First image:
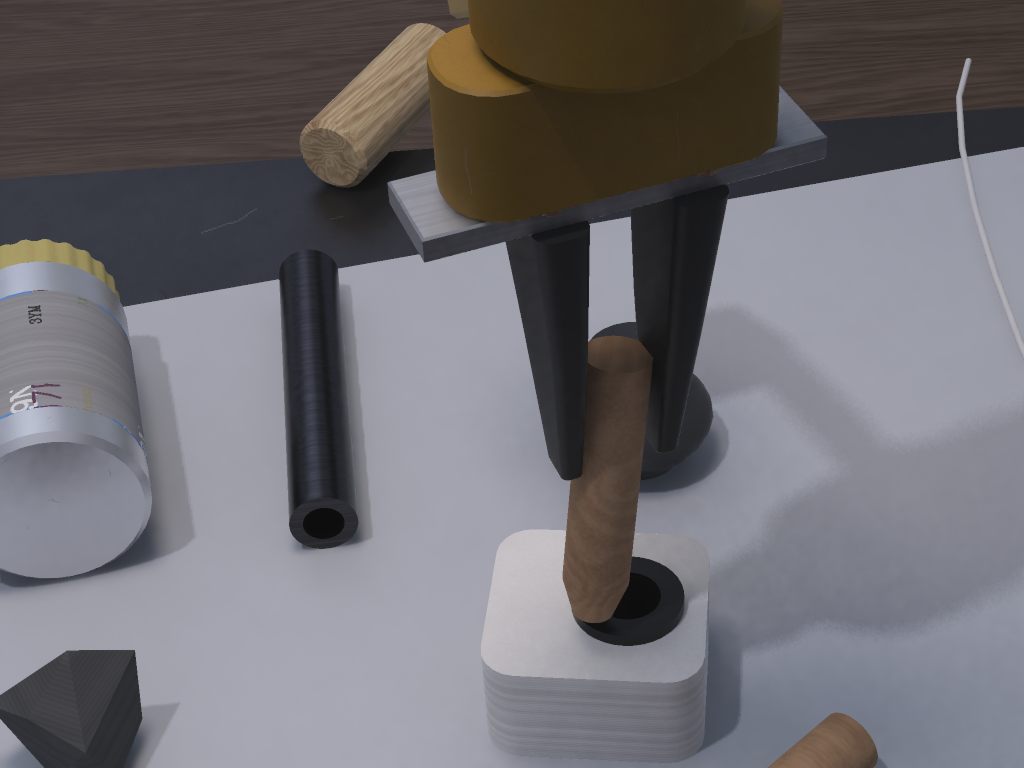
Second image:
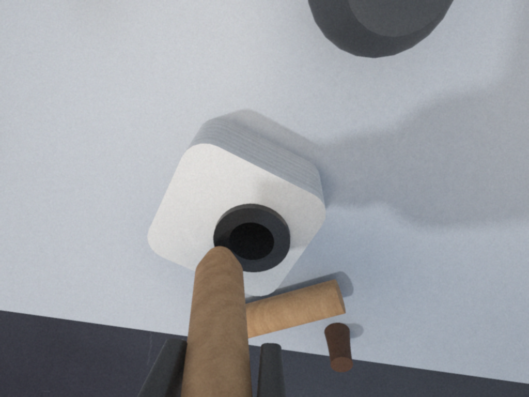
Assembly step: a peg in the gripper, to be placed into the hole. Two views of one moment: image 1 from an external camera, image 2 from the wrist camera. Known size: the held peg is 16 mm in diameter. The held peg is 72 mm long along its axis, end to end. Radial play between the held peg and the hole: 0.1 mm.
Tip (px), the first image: x=592, y=610
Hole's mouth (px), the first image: x=627, y=595
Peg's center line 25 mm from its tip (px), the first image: x=600, y=526
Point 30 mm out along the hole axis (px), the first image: x=625, y=505
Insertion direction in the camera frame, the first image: [0.05, 0.78, 0.63]
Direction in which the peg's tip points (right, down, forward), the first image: [-0.06, 0.85, 0.53]
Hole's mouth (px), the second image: x=251, y=241
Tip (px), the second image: x=219, y=258
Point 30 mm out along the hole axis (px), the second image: x=243, y=300
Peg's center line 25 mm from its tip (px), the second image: x=218, y=303
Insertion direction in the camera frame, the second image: [0.05, -0.47, 0.88]
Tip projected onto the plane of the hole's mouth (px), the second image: x=221, y=251
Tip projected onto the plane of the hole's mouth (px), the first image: x=593, y=621
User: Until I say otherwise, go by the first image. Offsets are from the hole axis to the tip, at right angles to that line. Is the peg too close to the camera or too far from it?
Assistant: Too close
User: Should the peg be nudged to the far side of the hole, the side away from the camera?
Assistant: Yes
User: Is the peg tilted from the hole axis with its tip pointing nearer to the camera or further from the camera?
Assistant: Nearer
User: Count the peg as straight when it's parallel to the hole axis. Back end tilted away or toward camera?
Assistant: away
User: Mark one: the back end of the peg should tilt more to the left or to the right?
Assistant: left
